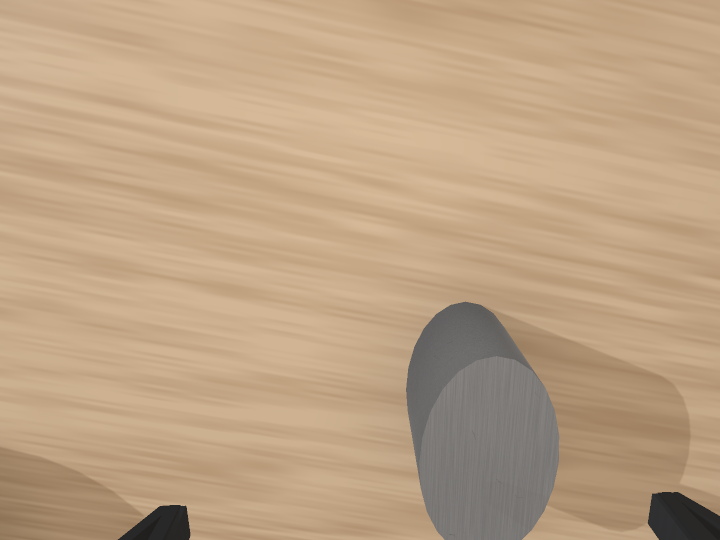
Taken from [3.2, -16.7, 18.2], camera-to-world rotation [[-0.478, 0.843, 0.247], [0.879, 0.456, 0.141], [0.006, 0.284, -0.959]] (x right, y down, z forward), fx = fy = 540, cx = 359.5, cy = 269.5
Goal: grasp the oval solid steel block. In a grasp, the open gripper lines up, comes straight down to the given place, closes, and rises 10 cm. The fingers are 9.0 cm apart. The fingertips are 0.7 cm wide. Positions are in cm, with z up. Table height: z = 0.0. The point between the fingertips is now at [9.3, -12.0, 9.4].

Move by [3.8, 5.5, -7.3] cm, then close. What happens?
It slips out as the fingers close.

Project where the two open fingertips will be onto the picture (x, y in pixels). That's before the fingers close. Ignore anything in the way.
[349, 510] and [602, 504]

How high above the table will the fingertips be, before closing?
2.1 cm
